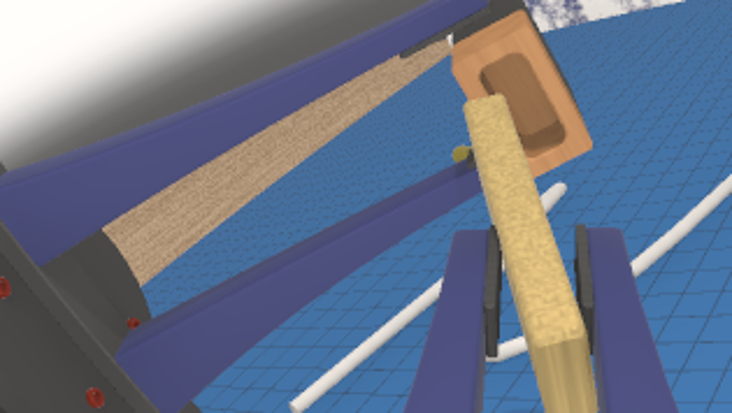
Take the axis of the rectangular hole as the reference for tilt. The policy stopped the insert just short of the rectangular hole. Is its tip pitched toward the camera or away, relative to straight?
Its tip is pitched toward the camera.
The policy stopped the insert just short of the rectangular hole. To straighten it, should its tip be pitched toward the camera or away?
Its tip should be pitched away from the camera.
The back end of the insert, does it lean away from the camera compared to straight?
Yes
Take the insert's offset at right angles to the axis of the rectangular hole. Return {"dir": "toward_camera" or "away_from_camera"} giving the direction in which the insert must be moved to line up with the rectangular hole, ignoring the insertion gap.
{"dir": "away_from_camera"}
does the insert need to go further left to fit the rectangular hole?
no
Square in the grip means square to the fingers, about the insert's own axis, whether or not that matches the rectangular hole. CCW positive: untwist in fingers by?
-7°
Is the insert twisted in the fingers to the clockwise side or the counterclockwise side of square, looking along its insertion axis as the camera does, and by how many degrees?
the counterclockwise side, 7 degrees
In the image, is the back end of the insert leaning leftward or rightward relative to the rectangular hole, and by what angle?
Rightward, 6°
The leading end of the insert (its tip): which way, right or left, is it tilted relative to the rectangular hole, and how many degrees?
Left, 6°
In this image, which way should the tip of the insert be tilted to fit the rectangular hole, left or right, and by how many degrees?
Right, 6 degrees
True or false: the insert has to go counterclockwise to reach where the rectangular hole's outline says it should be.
True.
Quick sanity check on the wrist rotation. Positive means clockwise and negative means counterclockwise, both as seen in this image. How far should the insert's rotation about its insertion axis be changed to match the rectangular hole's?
-17°
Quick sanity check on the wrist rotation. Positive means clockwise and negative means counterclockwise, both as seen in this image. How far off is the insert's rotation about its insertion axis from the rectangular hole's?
17°
